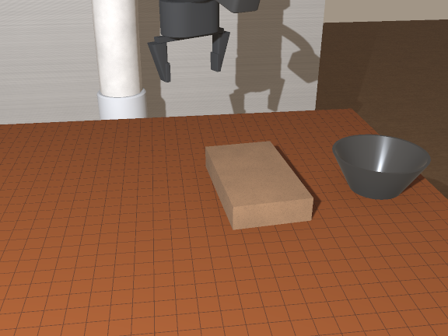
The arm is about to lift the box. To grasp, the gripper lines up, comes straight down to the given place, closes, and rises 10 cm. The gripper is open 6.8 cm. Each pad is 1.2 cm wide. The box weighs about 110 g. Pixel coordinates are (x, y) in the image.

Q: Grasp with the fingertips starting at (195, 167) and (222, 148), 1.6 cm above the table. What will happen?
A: It slips out as the fingers close.
